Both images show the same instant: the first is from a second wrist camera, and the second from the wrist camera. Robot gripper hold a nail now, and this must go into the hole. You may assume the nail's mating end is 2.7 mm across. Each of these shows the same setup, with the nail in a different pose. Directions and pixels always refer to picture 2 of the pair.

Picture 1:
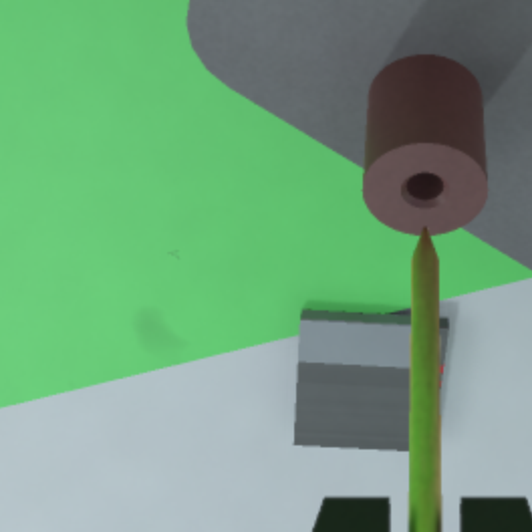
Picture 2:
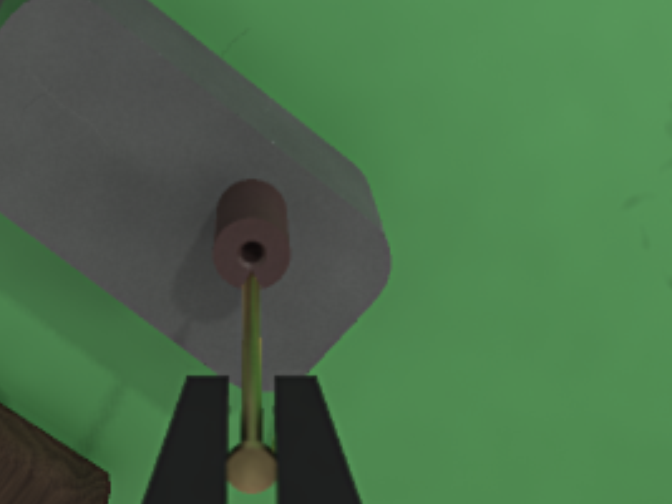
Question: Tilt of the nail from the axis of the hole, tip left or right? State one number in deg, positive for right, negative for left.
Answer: 0

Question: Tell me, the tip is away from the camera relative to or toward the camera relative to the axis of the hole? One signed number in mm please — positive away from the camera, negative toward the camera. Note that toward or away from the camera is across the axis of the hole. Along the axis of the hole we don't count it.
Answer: 0.0

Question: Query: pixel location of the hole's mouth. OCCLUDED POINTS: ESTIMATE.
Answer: (251, 254)

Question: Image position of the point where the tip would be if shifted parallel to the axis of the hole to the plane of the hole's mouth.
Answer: (251, 254)

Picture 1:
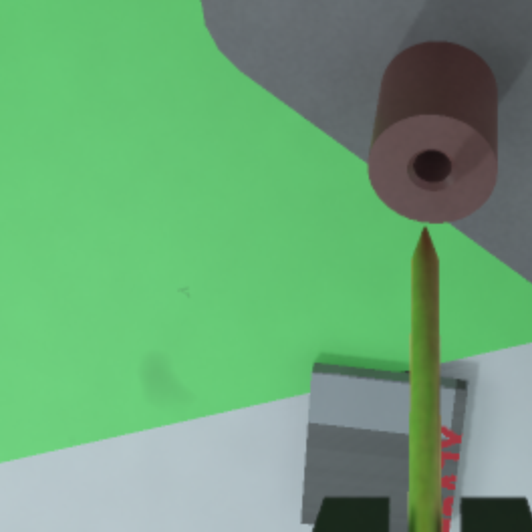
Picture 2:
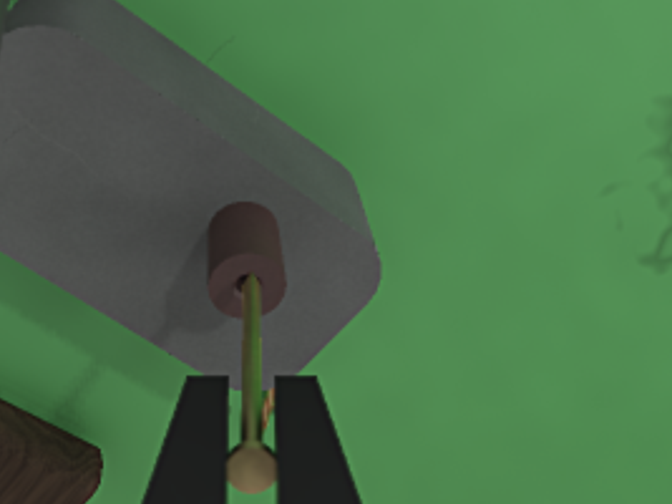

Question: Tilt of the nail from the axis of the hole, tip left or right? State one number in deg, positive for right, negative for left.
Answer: +3

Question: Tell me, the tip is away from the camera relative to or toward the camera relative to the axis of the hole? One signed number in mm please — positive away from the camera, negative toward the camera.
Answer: -5.2

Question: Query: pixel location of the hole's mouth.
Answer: (247, 286)

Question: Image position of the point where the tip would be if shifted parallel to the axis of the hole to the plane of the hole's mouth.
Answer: (250, 261)

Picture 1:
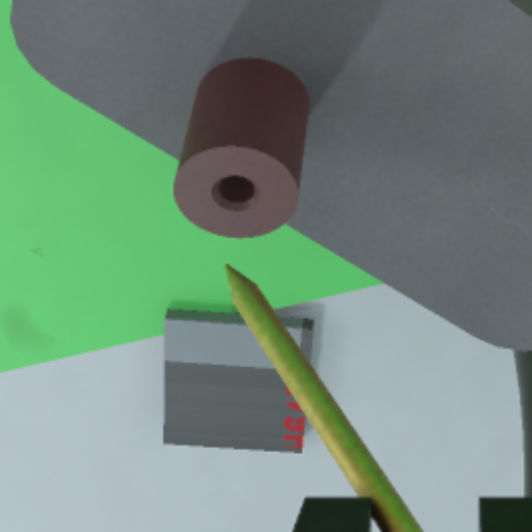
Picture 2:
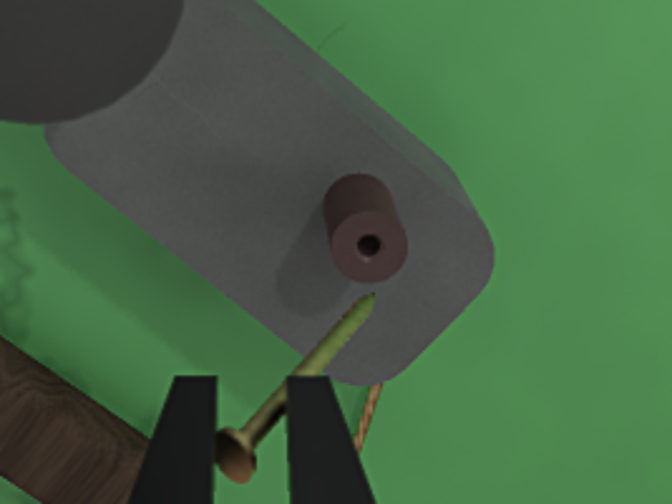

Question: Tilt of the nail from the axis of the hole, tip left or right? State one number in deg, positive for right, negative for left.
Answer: +33

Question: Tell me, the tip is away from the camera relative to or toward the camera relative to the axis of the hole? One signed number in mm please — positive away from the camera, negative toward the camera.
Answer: +1.1

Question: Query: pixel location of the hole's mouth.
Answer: (369, 247)

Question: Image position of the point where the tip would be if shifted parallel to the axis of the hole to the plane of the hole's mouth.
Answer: (365, 255)

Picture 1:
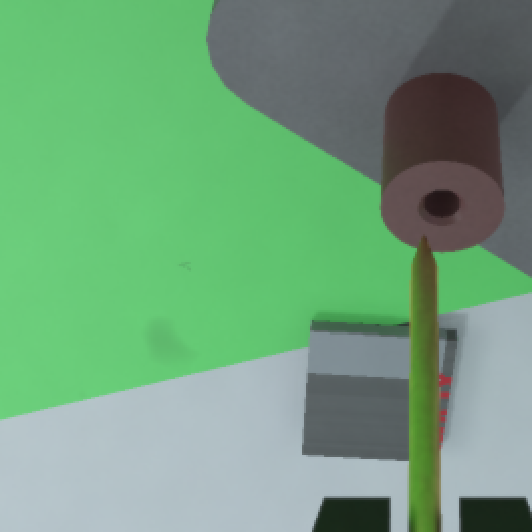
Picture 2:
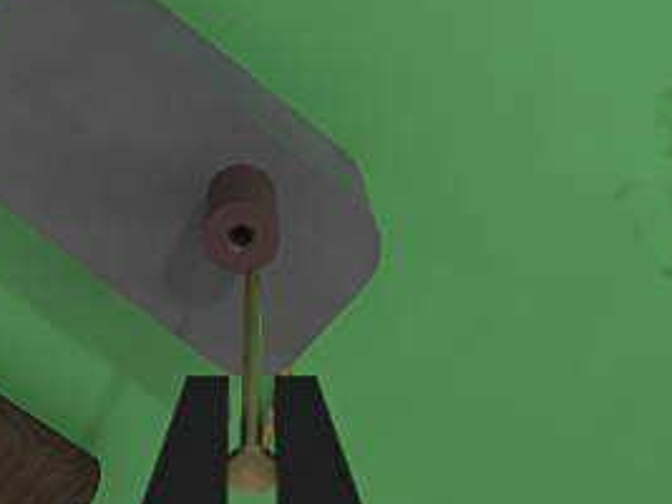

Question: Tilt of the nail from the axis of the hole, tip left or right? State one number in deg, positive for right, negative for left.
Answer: 0

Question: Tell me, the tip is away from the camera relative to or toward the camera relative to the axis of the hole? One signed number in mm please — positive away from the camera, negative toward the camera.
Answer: +1.5

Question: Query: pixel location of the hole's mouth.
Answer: (240, 238)

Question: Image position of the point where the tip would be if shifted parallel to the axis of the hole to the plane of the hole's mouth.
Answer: (252, 246)

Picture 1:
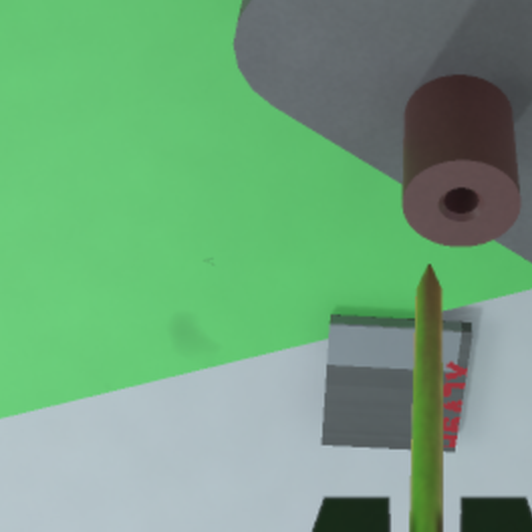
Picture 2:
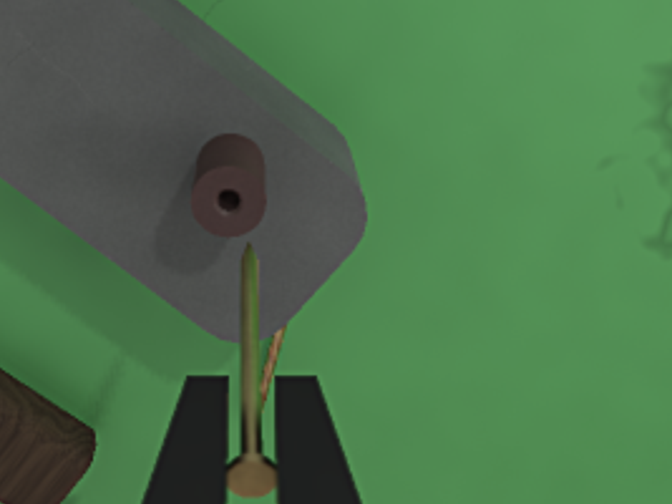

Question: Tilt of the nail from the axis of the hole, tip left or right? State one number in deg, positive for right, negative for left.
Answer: -1

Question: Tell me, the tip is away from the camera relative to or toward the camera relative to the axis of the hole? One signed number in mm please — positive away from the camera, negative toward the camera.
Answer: +1.6

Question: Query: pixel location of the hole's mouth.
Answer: (228, 202)

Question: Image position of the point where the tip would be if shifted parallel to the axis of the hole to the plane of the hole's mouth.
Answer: (249, 211)

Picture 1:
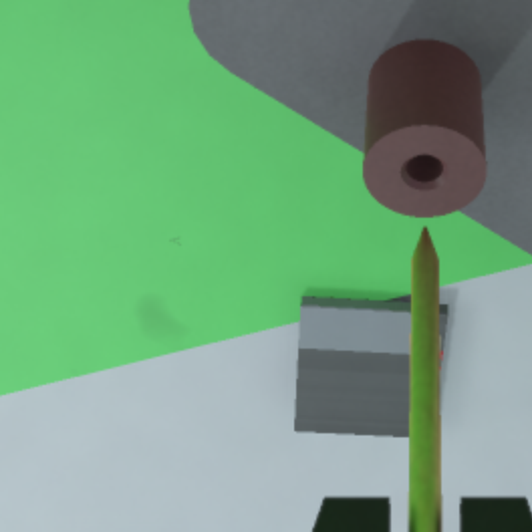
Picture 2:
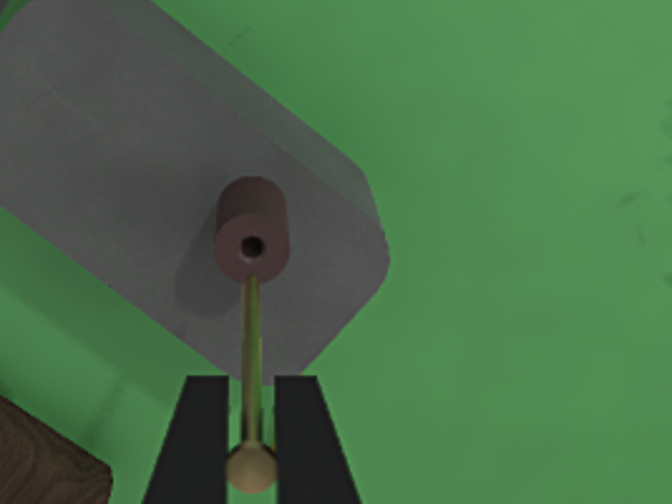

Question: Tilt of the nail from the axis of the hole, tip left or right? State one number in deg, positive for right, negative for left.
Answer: 0

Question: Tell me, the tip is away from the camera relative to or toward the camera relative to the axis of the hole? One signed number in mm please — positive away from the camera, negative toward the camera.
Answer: -0.4

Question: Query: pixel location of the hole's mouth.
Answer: (252, 249)

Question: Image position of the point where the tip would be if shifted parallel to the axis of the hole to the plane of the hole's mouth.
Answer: (251, 247)
